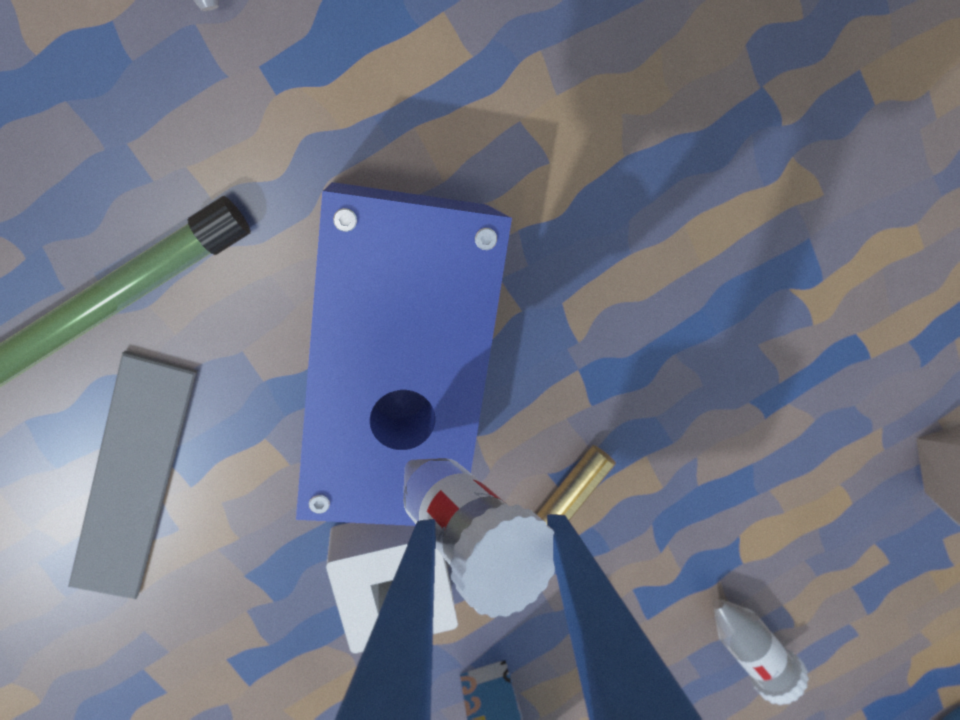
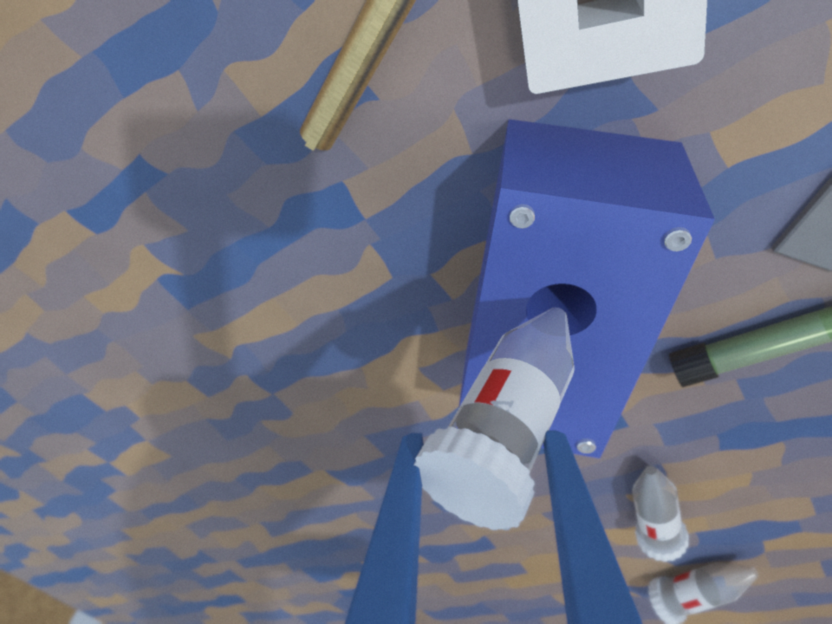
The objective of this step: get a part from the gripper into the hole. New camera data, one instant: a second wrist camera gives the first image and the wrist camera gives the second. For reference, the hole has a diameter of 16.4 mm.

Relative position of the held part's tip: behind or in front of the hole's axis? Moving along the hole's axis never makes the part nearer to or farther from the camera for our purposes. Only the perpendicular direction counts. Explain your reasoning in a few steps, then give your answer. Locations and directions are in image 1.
Image 1: leading end at [412, 467], hole at [402, 420]
Image 2: leading end at [557, 314], hole at [560, 310]
Let g be the gap along the axis, d the offset away from image 1's camera, and s the offset to the right in image 1
s ≈ 1.0 mm
In image 1 it looks 11.4 mm out along the axis: 0.39 g + 0.92 d - 0.01 s = 11.4
In image 2 it looks 0.8 mm out along the axis: 0.64 g - 0.77 d - 0.03 s = 0.8
Solving: g = 10.7 mm, d = 7.8 mm
Final answer: behind

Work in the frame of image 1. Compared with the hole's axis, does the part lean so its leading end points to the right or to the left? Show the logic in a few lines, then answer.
Leading end at [412, 467]
30 mm back along its center line: [468, 523]
If it were straight, that would be at [420, 536]
The difference has a component of 49.6 px to the right
At about 5.04 px/mm, that's 49.6 / 5.04 = 9.8 mm
Its tail end leans asin(9.8 / 30) = 19° that way, so its leading end points to the left
Final answer: left
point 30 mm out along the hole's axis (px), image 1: [408, 476]
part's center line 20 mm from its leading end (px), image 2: [524, 378]
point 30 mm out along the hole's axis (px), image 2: [564, 407]
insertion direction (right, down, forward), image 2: [0.16, -0.64, 0.75]
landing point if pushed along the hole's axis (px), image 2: [556, 284]
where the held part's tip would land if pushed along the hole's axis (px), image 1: [409, 448]
